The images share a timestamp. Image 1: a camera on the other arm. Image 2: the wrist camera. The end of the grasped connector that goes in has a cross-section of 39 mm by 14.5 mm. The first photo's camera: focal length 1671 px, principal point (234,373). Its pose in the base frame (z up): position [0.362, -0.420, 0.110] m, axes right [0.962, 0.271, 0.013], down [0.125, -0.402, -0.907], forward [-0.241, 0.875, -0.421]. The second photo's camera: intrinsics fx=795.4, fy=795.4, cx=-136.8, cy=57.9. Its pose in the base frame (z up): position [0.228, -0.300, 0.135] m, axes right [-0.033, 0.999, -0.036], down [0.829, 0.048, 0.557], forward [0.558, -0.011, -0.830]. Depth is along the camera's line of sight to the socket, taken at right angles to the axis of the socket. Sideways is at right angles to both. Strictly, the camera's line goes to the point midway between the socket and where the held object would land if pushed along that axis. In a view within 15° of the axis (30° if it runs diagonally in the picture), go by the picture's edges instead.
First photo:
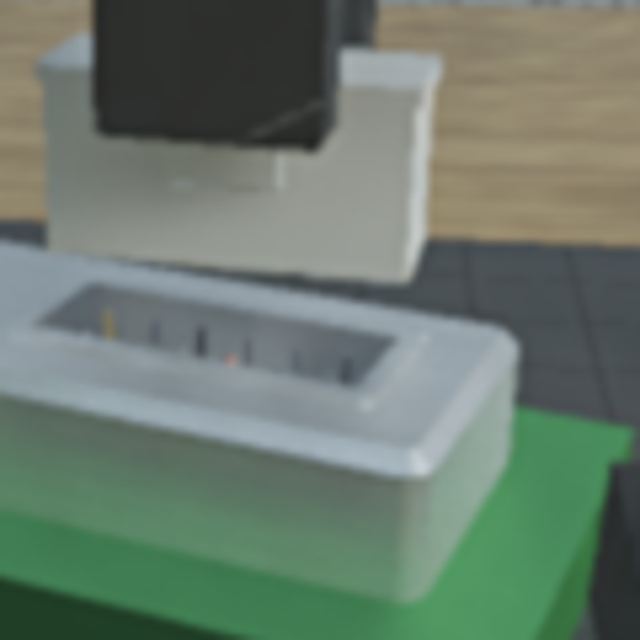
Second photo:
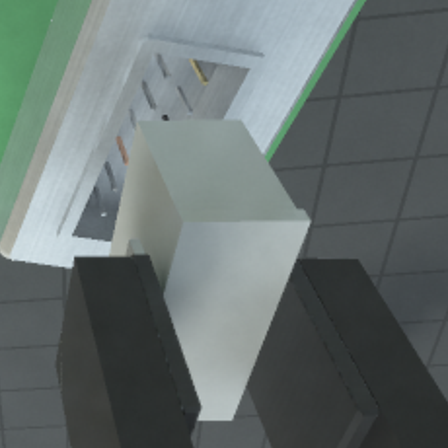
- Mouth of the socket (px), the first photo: (214,331)
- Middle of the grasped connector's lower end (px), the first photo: (238,247)
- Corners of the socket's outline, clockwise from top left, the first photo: (28,325), (90,281), (401,336), (356,388)
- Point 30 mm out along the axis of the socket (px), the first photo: (216,71)
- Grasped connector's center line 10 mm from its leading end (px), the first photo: (239,159)
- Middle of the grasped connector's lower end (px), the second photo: (163,218)
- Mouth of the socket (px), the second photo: (153,159)
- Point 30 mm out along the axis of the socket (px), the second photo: (214,309)
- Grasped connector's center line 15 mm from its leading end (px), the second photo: (195,296)
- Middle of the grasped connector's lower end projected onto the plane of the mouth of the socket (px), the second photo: (145,172)
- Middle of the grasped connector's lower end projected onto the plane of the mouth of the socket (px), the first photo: (237,336)
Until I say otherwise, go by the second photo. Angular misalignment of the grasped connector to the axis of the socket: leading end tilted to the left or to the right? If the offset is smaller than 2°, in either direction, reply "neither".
neither
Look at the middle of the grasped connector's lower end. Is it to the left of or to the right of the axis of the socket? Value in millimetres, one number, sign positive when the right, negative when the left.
-2.0
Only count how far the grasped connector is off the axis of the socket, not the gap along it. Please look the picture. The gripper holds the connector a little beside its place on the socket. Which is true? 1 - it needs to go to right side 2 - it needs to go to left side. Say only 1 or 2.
1
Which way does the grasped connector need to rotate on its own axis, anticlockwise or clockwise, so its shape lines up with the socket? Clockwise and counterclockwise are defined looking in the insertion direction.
Clockwise
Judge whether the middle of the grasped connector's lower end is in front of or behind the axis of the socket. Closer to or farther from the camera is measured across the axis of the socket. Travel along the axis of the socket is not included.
Behind
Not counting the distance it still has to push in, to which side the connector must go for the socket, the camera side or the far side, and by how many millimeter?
To the camera side, 2.2 mm.
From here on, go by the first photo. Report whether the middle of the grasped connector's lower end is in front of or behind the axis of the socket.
In front
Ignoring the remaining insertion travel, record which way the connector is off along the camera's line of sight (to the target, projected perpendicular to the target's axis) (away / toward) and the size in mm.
Toward, 1.5 mm
